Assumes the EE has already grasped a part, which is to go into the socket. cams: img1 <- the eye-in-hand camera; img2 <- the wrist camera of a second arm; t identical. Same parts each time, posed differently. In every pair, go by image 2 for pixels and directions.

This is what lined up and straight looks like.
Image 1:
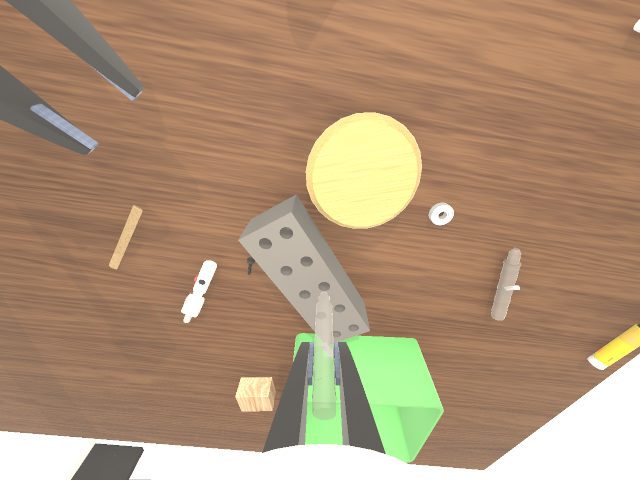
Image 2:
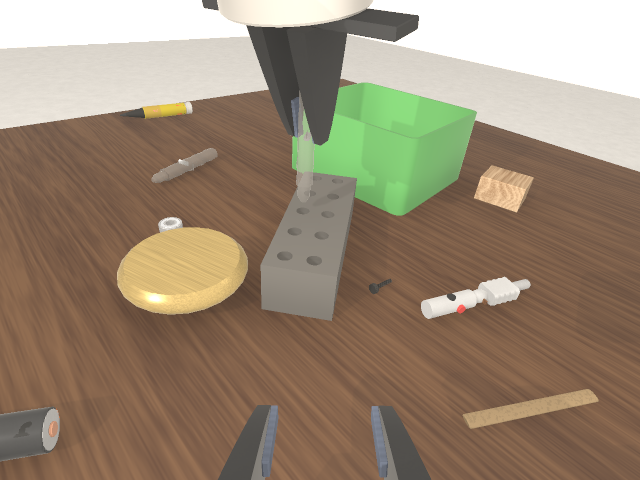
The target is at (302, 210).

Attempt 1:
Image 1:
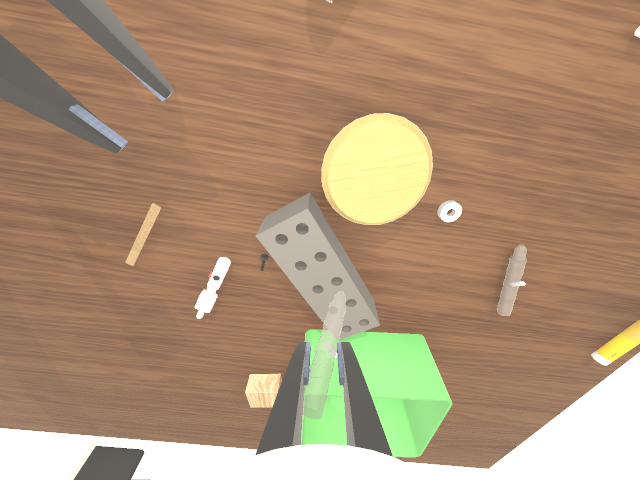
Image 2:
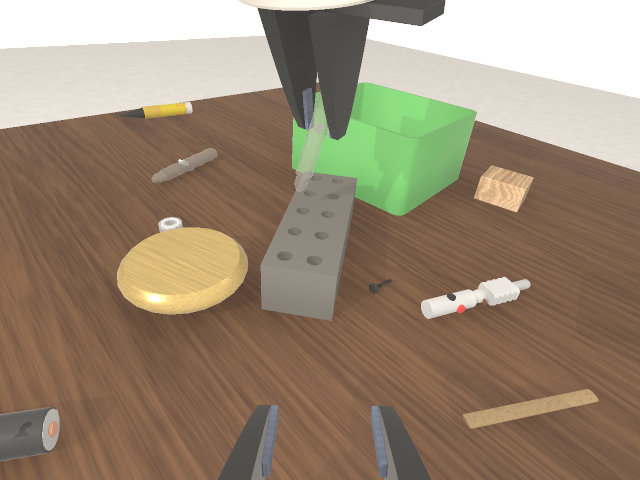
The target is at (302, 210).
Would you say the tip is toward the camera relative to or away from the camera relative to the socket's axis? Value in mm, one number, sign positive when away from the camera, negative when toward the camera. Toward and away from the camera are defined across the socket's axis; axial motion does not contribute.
-0.2
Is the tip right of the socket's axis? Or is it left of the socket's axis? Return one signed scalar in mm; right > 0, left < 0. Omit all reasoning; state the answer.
-3.5
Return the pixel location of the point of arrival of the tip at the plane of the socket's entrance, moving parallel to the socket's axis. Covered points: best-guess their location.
(298, 210)

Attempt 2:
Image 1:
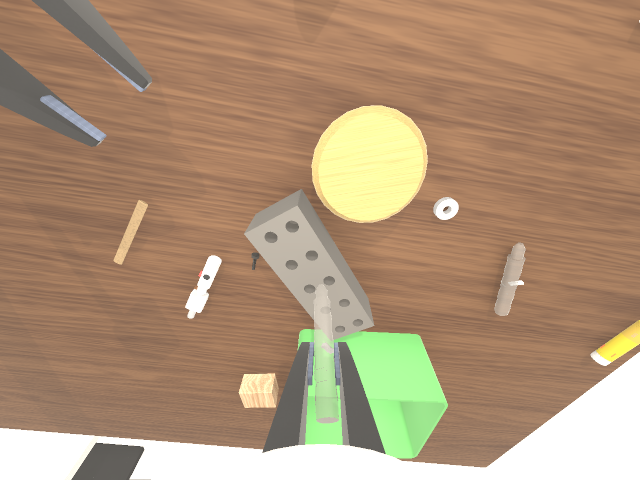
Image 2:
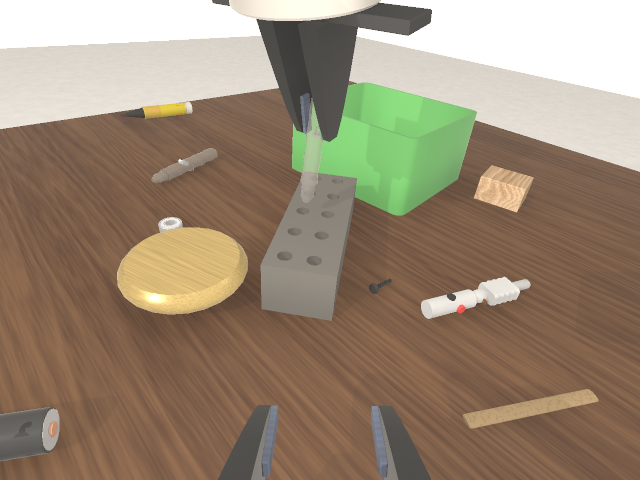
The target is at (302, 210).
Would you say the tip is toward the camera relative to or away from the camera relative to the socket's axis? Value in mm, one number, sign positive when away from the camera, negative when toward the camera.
-7.6
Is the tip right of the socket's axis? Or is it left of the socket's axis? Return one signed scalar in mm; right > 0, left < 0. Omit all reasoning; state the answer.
1.9
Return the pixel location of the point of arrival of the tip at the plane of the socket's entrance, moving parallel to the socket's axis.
(305, 216)
